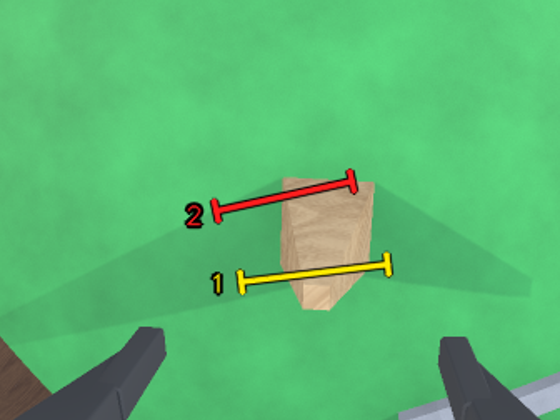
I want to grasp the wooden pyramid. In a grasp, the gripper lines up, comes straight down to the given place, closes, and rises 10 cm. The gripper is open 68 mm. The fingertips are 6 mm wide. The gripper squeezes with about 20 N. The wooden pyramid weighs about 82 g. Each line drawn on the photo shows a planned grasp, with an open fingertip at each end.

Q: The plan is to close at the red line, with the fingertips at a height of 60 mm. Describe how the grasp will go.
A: The fingers miss it, and close on air.
